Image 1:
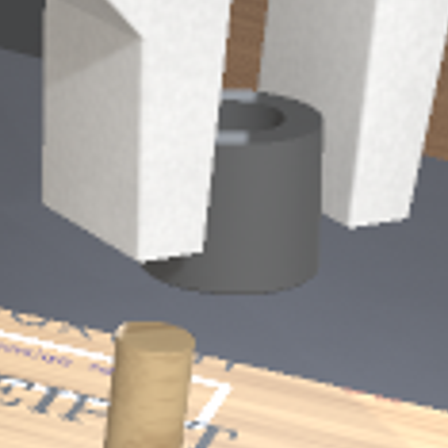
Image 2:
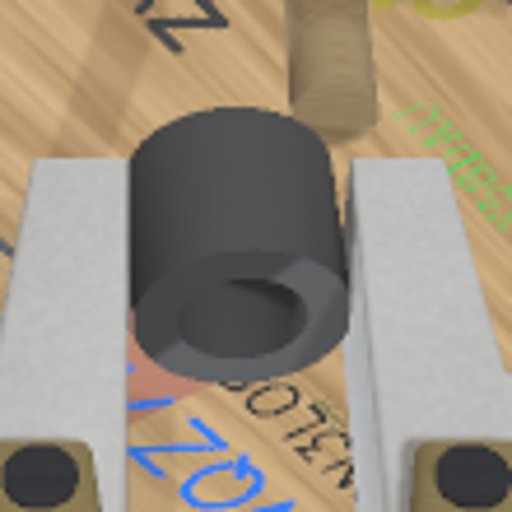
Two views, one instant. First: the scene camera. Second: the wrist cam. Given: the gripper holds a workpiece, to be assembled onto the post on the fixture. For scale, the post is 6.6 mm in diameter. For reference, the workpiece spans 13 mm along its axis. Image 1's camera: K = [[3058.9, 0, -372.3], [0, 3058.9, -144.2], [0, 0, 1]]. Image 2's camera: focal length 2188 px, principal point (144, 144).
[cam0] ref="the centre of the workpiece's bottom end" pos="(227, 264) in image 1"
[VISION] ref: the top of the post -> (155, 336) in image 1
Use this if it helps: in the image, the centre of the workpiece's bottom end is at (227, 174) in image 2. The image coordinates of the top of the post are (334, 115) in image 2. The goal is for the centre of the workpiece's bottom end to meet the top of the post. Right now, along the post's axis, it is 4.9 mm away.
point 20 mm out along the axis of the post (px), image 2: (353, 317)
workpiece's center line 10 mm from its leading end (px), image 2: (239, 282)
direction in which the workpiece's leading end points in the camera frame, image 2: [-0.05, -0.75, 0.66]
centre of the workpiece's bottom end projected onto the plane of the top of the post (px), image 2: (226, 128)
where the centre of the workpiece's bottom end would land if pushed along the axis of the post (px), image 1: (221, 317)
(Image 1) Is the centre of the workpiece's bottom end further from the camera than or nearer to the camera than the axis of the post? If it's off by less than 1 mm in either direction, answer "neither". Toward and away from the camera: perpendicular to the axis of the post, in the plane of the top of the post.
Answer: further
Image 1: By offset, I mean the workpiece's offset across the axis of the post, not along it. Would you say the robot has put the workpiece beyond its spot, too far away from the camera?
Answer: Yes
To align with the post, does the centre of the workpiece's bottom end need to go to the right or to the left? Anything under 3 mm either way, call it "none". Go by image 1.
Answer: left
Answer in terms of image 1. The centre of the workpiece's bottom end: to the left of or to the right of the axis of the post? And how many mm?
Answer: right, 5 mm
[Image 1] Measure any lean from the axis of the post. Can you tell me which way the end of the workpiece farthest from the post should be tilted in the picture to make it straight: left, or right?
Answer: Right
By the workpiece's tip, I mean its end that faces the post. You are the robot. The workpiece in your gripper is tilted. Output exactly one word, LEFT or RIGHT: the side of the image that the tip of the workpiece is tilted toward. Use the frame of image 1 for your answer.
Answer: RIGHT
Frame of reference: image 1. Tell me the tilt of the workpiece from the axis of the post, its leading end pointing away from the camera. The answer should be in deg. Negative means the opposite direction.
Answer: -1.4
